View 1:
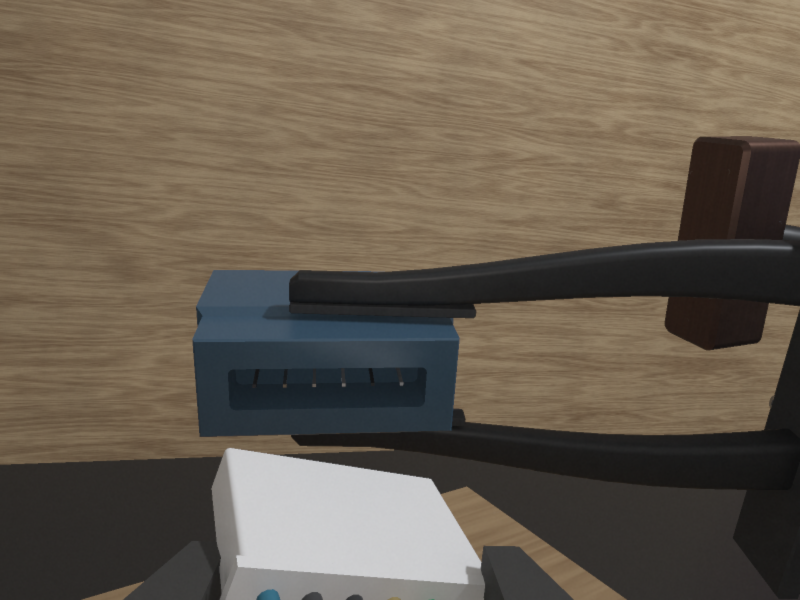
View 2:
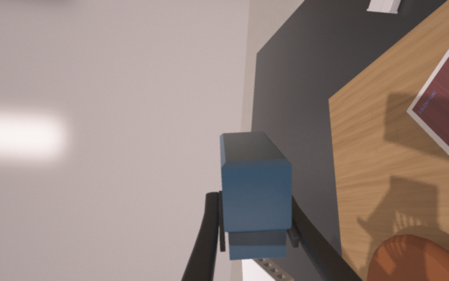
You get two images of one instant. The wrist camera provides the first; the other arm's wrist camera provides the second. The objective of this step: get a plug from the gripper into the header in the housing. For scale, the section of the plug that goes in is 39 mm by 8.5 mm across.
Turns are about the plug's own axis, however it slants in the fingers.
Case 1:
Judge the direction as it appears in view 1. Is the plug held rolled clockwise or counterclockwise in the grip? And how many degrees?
clockwise, 19 deg

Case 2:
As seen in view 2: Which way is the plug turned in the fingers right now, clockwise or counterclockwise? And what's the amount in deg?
counterclockwise, 19 deg

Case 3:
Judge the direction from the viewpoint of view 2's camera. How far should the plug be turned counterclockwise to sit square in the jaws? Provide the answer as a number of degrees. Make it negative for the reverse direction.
-19
